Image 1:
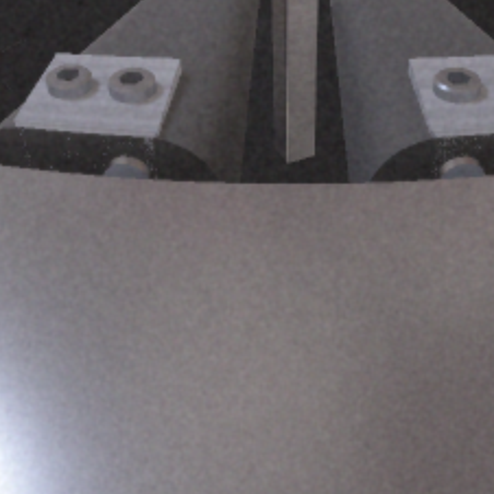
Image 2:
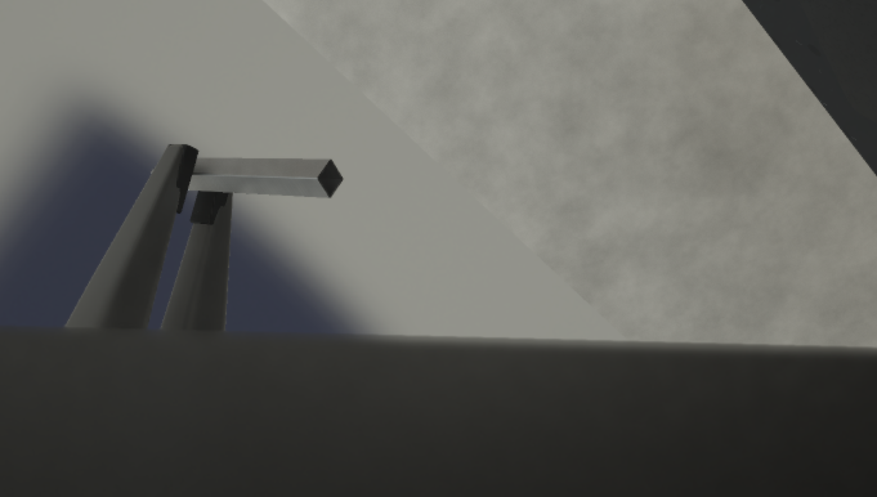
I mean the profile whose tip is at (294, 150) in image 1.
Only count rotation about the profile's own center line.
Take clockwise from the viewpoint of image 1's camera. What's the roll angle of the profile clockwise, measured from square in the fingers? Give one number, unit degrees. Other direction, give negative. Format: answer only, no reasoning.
-26

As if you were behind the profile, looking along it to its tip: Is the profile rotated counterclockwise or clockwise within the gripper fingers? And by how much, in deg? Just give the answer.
counterclockwise, 26°

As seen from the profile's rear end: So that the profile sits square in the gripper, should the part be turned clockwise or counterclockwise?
clockwise

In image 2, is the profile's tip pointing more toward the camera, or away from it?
toward

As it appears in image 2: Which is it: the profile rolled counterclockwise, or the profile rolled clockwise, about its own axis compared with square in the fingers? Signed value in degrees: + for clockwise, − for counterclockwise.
26
